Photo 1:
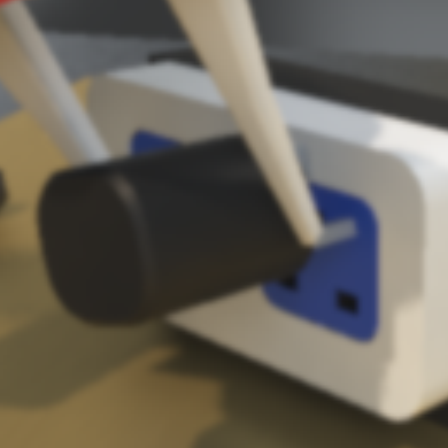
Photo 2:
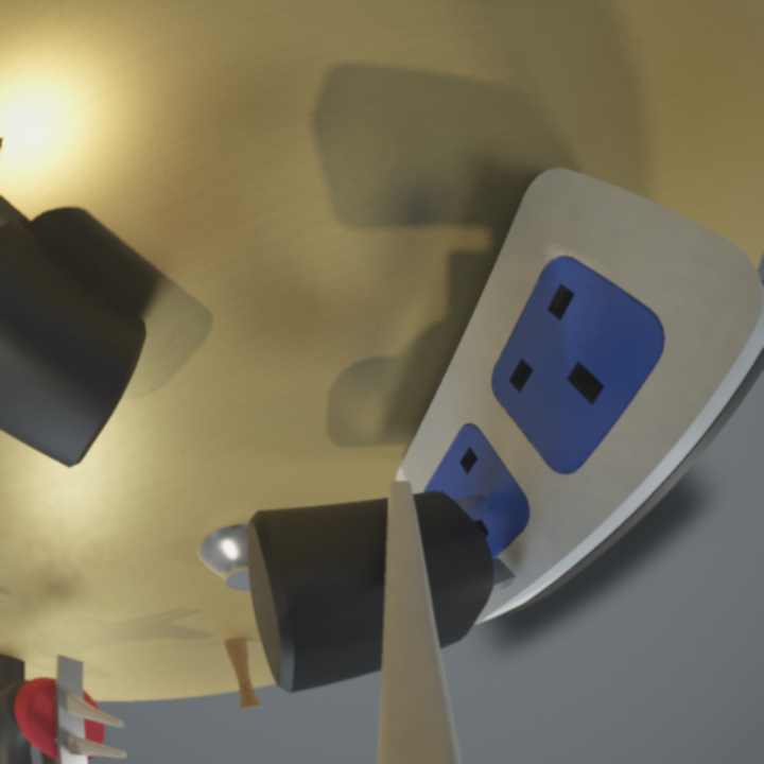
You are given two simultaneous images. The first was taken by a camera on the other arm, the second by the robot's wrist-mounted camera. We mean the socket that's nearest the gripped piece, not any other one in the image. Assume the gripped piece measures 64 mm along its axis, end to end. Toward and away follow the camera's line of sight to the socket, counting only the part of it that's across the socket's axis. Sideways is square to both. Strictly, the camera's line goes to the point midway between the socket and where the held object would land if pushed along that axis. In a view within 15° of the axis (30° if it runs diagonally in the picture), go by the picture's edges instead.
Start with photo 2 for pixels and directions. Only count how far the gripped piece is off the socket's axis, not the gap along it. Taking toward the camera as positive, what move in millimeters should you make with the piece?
-7.2 mm
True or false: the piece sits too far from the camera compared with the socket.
False
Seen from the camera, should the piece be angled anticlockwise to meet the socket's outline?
No
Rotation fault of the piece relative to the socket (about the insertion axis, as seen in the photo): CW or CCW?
CCW
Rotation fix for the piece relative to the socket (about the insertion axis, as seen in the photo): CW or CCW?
CW
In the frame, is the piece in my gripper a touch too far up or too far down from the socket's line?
down
